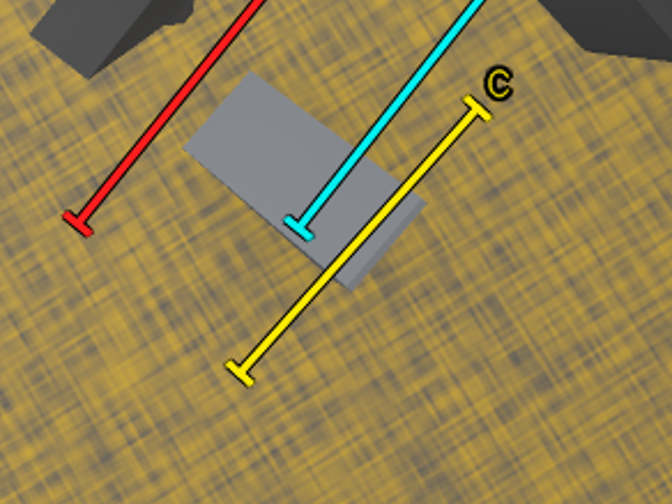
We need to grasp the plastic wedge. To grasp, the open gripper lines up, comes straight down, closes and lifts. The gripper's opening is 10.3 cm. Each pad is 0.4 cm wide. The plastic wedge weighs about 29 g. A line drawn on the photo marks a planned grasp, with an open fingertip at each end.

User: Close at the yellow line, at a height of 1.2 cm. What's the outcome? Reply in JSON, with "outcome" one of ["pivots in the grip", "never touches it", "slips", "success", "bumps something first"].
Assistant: {"outcome": "success"}
